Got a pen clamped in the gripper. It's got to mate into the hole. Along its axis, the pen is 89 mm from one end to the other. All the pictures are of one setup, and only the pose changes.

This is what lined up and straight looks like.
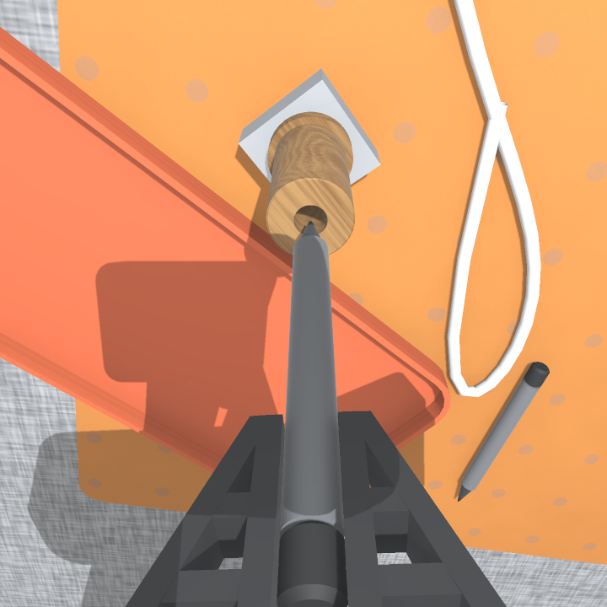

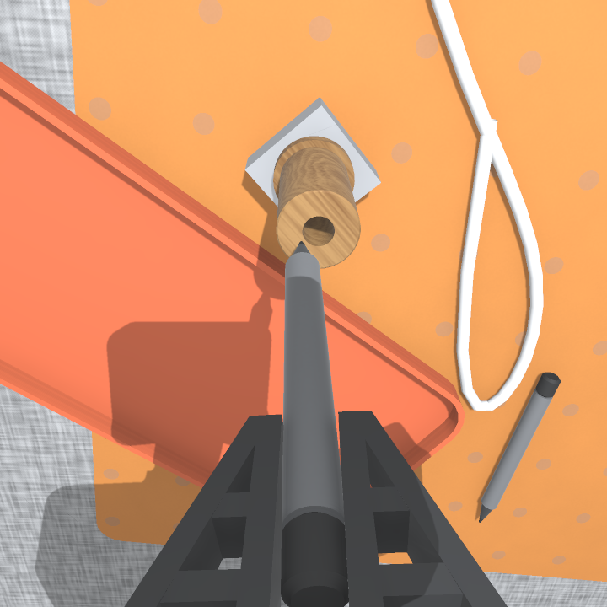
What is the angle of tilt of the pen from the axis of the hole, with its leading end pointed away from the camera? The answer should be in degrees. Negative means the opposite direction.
0

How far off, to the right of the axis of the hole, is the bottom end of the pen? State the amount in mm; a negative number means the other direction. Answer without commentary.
-4

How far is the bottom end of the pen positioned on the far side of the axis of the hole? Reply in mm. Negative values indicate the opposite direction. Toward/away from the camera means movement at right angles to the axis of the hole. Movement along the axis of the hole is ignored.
0

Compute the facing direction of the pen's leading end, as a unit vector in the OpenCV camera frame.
[-0.02, -0.50, 0.86]
